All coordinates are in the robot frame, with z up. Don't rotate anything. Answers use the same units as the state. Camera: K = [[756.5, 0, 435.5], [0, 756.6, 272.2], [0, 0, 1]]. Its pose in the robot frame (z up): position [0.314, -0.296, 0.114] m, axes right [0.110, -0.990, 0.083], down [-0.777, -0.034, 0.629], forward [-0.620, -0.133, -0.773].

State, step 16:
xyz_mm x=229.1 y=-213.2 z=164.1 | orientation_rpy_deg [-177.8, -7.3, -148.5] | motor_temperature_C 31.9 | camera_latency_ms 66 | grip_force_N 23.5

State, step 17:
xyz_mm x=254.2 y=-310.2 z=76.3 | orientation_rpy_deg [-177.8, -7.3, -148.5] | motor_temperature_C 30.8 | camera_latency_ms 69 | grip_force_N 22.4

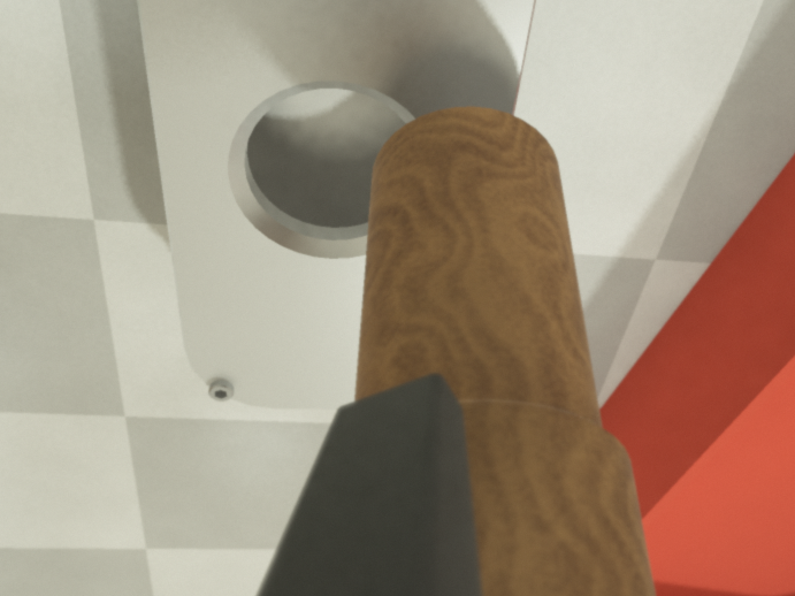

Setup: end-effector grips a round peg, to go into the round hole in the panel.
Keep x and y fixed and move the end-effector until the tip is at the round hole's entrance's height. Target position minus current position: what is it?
x=0.0 y=0.0 z=-8.6
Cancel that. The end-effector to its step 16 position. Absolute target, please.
x=229.1 y=-213.2 z=164.1
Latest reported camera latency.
69 ms
